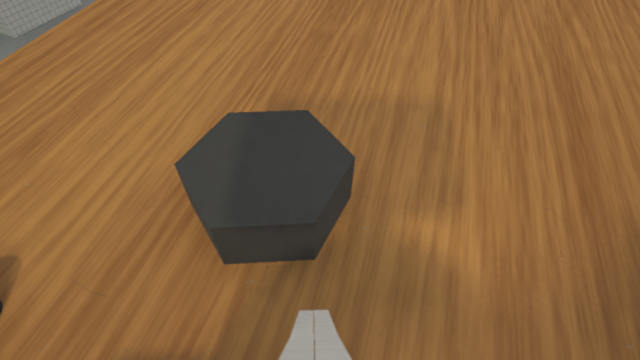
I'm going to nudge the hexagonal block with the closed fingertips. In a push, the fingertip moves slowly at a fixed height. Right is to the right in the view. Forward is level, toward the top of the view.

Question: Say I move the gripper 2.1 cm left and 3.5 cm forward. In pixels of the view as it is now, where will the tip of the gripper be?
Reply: (251, 221)

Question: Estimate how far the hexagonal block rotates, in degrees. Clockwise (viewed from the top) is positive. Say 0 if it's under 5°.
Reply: 11

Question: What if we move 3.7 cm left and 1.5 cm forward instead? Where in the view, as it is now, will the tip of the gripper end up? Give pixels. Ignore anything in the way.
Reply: (188, 278)
